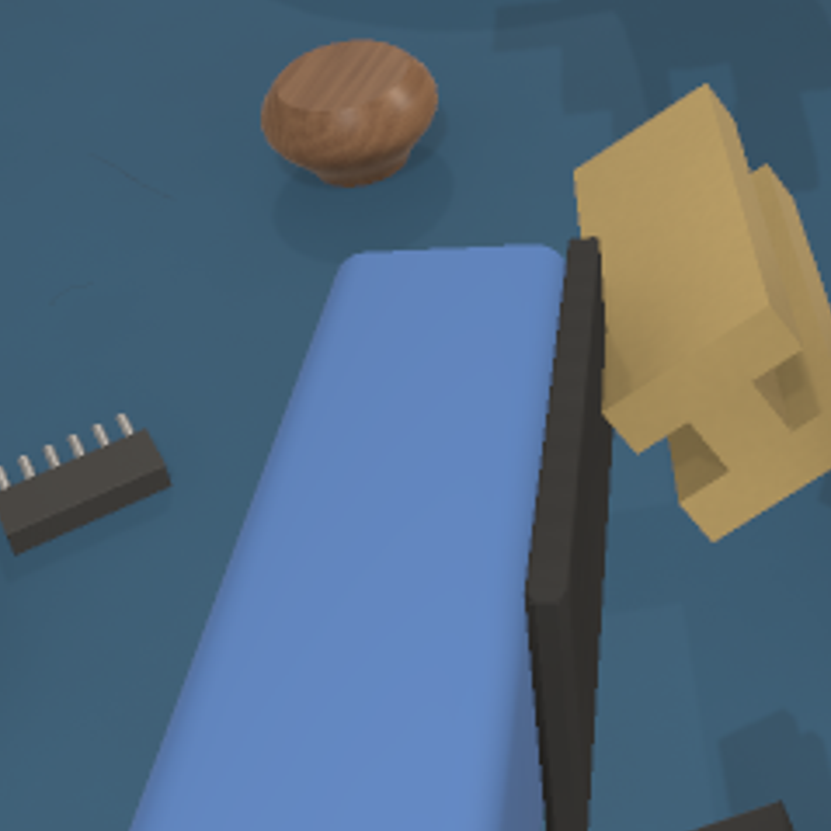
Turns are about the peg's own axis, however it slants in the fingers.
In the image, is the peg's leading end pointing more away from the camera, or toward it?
Away
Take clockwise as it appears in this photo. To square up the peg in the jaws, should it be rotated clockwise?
Yes
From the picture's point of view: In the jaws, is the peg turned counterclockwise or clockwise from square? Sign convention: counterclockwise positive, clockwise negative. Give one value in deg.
31
